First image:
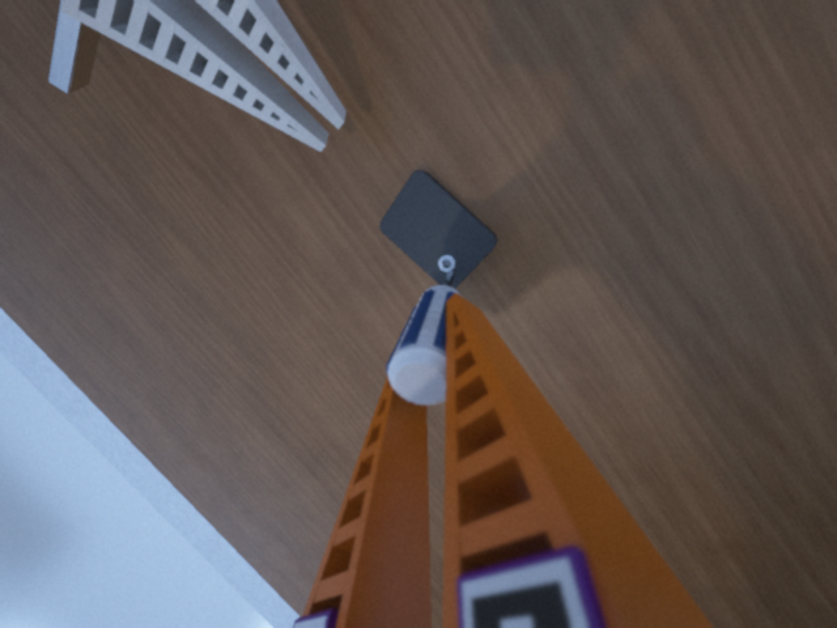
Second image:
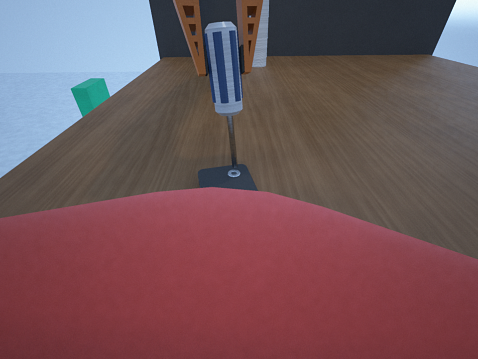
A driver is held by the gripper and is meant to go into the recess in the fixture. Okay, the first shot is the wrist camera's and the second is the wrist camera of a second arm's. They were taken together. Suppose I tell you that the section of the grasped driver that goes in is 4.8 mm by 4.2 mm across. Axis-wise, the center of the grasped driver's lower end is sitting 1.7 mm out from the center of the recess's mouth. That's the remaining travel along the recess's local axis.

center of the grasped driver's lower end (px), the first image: x=450, y=274
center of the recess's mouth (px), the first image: x=446, y=263
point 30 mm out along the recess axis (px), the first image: x=432, y=276
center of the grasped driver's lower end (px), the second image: x=235, y=166
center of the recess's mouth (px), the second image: x=233, y=172
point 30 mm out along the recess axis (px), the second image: x=233, y=140
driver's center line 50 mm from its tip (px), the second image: x=228, y=107
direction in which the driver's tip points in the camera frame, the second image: [0.09, 0.86, 0.50]
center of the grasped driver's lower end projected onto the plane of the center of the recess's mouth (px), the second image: x=235, y=168
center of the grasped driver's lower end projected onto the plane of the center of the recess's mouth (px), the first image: x=451, y=273

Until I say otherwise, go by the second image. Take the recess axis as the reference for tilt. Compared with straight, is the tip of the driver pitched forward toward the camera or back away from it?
The tip is pitched forward toward the camera.

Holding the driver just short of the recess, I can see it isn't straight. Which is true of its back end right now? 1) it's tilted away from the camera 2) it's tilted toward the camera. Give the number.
1

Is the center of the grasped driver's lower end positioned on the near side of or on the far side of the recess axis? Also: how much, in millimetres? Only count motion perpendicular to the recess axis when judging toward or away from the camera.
far side, 6 mm

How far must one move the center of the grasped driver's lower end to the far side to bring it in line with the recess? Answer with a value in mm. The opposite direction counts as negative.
-6

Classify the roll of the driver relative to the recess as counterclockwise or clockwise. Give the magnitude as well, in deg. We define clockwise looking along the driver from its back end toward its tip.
Unclear from this view: probably between 18 degrees clockwise and 22 degrees counterclockwise. I'd look again from closer, or from another side.

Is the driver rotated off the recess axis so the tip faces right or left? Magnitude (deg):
right, 4 degrees

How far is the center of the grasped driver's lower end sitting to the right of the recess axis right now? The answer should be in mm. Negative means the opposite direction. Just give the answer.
+1

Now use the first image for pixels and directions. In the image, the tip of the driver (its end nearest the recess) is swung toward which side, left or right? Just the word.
left

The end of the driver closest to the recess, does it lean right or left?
It leans left.
